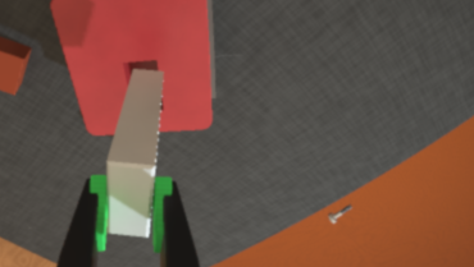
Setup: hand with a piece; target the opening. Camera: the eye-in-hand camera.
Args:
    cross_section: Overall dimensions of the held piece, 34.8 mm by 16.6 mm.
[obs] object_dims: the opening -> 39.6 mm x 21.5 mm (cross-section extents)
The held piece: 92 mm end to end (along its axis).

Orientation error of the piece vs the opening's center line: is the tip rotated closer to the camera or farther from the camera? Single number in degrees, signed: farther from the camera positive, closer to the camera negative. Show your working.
If it were straight, the piece would be seen about 35° from end-on
It's seen about 25° from end-on
Its back end leans 35 - 25 = 10° closer to the camera, so its tip points farther from the camera
=> +10

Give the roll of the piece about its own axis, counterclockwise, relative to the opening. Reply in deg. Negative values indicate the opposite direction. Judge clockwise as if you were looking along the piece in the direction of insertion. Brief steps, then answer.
Across its tip, its midline runs from (134, 96) to (159, 99)
Matched to the opening, that would run from (134, 98) to (159, 96)
So it's rolled about 10° clockwise
=> -10

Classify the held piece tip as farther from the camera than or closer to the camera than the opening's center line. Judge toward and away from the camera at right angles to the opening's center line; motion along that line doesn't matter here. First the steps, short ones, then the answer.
Tip at (146, 97), opening at (144, 87)
Gap along the axis ≈ 31.0 mm
Pushed straight in, it lands at (149, 70)
Its miss has a component of 17.5 px closer to the camera
Scale that way ≈ 1.3 px/mm
Offset = 17.5 / 1.3 = 13.5 mm
=> closer

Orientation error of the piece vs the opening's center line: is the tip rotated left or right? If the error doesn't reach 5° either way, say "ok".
ok

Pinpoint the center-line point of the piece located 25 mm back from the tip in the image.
(143, 118)
